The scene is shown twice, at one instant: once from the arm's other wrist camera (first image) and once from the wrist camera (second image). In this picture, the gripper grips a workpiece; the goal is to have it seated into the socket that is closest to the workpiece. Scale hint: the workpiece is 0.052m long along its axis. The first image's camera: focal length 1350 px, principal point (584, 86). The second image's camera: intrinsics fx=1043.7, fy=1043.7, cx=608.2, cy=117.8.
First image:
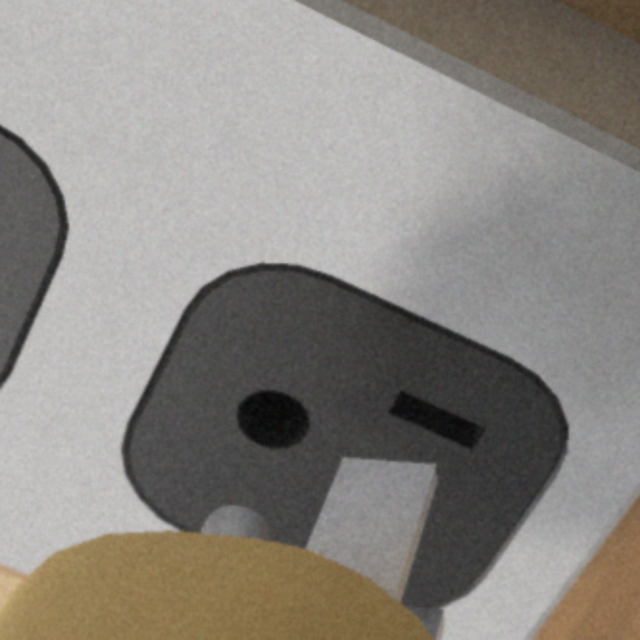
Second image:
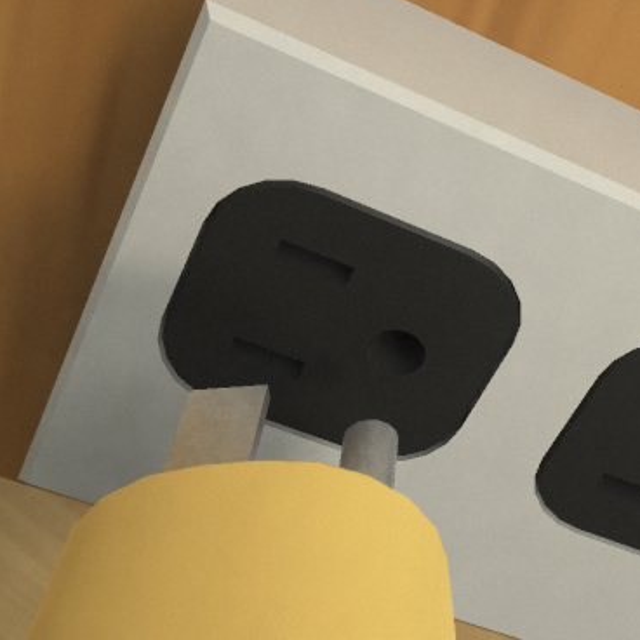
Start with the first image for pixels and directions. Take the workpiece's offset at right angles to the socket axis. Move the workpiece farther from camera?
Yes
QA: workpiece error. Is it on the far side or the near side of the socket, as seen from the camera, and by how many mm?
Near side, 3 mm
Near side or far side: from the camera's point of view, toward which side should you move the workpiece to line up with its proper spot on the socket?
Far side
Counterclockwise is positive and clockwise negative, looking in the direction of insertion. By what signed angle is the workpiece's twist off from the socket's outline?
+28°
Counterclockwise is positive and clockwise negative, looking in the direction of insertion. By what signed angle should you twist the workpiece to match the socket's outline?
-28°
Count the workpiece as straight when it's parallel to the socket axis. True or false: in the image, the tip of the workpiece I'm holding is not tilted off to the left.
True
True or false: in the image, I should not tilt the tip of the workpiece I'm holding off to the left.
False
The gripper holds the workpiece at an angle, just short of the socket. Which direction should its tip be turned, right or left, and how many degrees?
Left, 4 degrees
